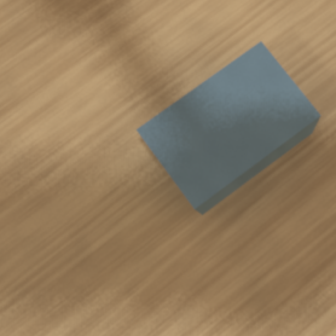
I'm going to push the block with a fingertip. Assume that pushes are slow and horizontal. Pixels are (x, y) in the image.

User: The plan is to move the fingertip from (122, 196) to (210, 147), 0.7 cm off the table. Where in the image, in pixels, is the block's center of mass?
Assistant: (230, 131)

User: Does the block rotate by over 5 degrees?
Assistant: No
